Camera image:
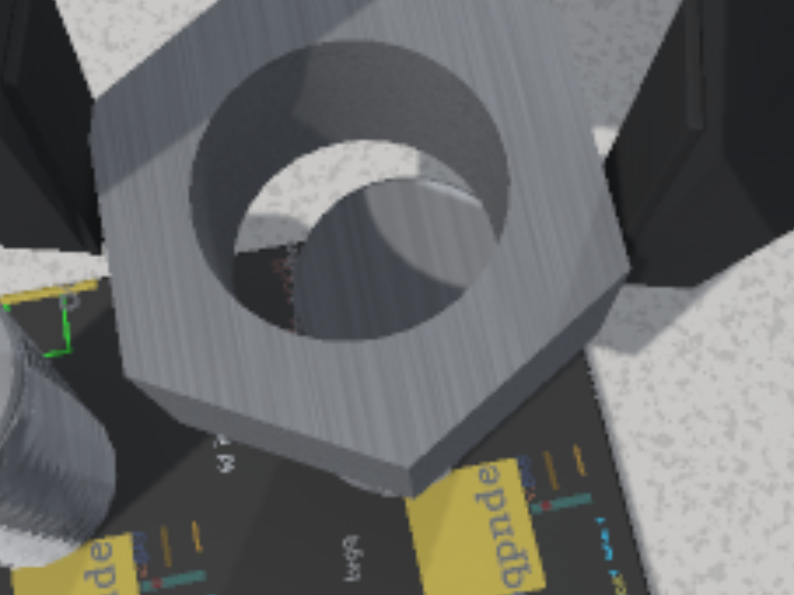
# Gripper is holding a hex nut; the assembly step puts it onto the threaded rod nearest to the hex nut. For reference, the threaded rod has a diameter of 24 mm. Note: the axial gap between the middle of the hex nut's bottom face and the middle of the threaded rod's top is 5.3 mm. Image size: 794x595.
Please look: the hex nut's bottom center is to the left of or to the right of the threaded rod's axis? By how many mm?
4.8 mm left
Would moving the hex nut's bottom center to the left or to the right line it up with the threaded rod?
Right
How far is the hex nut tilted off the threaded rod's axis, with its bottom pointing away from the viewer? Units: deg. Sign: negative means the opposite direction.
+4
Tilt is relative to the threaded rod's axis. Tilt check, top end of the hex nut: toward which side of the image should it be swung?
Right
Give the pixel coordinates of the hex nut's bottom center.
(364, 264)
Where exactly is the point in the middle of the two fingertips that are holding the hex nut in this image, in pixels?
(351, 219)
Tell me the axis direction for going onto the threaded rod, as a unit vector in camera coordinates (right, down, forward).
[-0.02, 0.32, 0.95]
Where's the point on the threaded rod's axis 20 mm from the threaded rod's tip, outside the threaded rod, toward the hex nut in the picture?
(427, 200)
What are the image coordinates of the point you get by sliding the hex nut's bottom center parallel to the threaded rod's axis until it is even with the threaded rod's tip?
(363, 283)
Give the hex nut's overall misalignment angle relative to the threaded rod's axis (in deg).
6
